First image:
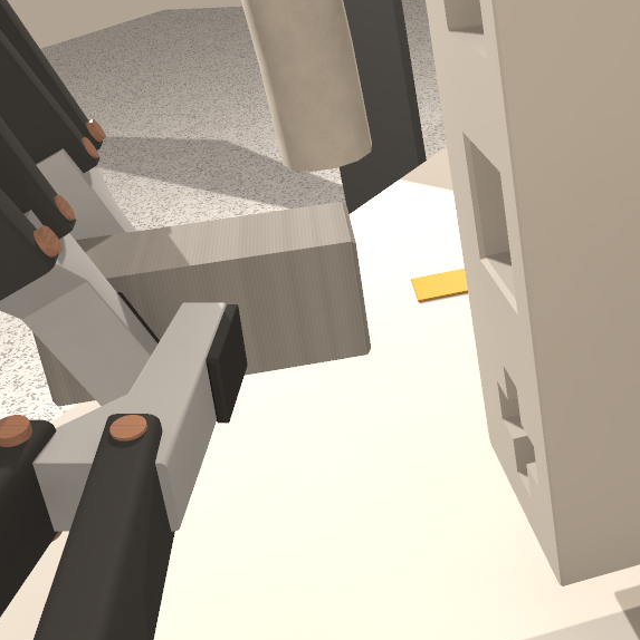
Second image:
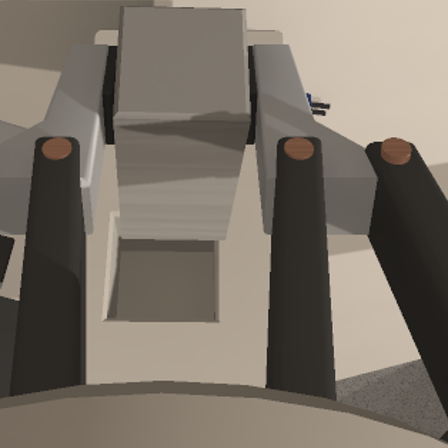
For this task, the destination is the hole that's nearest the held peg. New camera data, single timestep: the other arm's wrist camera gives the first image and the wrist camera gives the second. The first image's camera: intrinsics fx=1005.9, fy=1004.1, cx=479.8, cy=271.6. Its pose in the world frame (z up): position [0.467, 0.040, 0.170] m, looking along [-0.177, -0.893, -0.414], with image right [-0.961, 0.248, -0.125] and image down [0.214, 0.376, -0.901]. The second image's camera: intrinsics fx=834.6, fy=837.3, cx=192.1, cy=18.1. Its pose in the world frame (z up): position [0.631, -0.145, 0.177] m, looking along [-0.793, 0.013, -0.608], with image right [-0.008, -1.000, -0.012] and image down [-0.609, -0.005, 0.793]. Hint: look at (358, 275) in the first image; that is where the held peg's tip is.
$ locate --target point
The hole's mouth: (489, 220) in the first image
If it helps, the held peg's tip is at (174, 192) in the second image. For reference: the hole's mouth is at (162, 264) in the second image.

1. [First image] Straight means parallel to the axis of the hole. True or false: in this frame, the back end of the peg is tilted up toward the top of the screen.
True
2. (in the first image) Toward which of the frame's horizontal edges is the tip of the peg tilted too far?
Toward the bottom edge
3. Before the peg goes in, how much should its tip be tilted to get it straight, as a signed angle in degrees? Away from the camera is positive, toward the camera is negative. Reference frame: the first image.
+1.7°
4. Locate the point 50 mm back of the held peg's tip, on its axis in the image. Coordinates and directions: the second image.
(181, 80)
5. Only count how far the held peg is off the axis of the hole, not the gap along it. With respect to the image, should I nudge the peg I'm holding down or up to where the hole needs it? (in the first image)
up
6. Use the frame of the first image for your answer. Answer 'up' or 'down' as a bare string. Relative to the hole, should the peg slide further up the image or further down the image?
up
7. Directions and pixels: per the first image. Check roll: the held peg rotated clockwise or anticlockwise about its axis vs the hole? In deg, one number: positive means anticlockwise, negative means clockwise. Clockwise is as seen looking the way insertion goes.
0.7
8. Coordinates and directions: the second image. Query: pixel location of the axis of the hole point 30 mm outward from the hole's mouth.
(157, 213)
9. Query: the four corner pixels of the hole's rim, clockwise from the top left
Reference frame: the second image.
(113, 215), (214, 215), (215, 318), (106, 317)
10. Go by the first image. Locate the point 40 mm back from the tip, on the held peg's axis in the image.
(146, 308)
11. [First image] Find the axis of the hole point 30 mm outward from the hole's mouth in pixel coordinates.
(334, 253)
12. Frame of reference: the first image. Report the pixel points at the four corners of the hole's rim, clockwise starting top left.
(464, 137), (499, 175), (515, 308), (480, 257)
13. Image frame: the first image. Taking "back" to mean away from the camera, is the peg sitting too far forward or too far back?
too far back
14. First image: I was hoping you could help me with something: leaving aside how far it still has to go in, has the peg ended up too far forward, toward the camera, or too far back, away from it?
back
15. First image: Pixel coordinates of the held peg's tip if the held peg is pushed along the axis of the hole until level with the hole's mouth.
(489, 246)
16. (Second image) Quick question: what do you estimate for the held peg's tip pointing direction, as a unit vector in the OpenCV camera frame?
[-0.04, 0.57, 0.82]
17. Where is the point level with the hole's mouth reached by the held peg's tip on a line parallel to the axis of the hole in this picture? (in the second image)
(176, 238)
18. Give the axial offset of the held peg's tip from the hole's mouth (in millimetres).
26.2 mm
